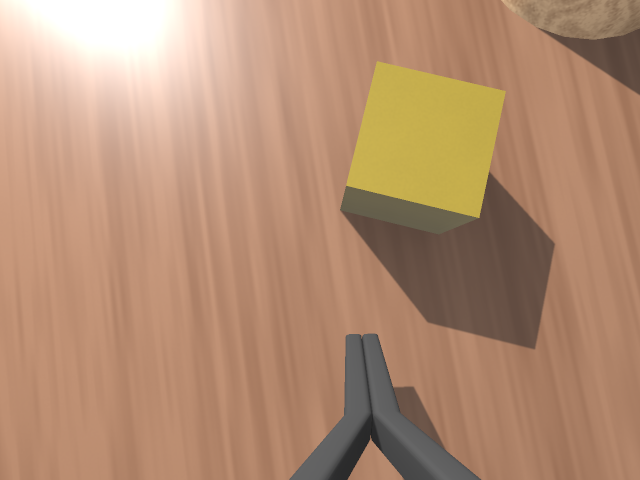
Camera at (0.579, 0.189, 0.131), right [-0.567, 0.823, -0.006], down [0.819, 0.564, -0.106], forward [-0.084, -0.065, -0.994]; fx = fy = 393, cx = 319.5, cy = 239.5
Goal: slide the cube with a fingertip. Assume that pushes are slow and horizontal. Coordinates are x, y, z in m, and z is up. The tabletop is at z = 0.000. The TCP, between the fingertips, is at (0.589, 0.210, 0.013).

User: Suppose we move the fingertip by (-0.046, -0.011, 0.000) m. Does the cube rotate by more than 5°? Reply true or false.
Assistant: true
